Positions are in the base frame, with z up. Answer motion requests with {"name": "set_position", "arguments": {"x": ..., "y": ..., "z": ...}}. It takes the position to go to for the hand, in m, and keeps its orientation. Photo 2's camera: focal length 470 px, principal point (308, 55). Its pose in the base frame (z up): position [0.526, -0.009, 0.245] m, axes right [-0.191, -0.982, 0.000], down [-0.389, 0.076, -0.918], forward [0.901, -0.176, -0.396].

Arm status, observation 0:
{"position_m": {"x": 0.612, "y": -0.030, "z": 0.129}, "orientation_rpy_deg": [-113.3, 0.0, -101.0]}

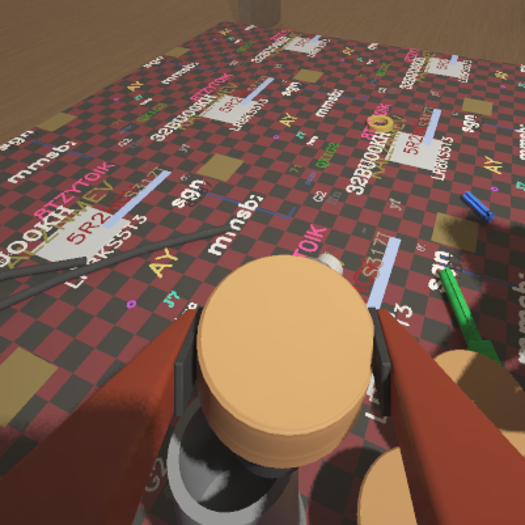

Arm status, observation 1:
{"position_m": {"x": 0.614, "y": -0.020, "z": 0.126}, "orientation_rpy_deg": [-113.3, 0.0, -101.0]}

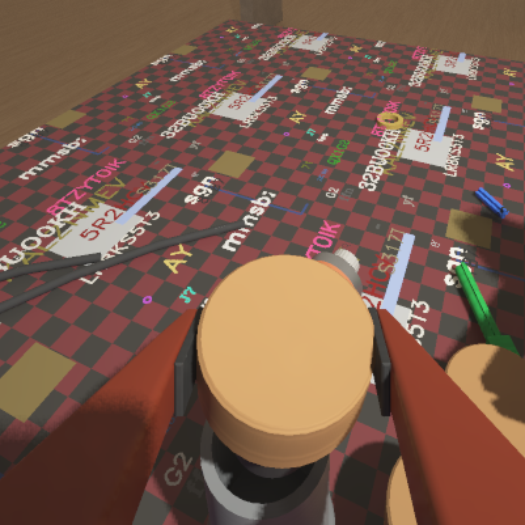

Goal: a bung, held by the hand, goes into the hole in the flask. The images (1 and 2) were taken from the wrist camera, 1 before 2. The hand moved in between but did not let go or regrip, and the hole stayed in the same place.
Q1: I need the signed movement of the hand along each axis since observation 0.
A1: {"x": 0.002, "y": 0.010, "z": -0.003}
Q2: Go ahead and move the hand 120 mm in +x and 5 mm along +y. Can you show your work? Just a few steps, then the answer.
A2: Now at {"x": 0.614, "y": -0.020, "z": 0.126}
Move by {"x": 0.120, "y": 0.005, "z": 0.000}
x: 0.614 + 0.120 = 0.734
y: -0.020 + 0.005 = -0.015
z: 0.126 + 0.000 = 0.126
Answer: {"name": "set_position", "arguments": {"x": 0.734, "y": -0.015, "z": 0.126}}
